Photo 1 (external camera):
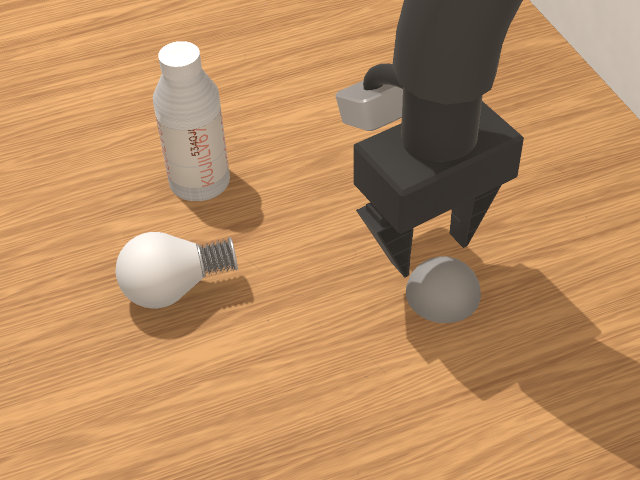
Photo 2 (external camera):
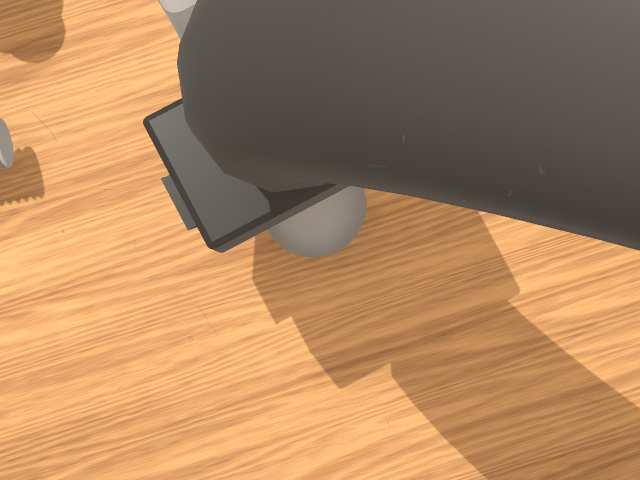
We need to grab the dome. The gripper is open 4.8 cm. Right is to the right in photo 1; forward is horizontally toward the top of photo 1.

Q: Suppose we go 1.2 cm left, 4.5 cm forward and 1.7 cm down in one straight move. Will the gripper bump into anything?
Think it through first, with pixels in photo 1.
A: Path of the gripper's tip: [429, 254] to [407, 224]
Height above the table: 2.4 cm to 0.7 cm
Nothing is in the way.
Answer: No.
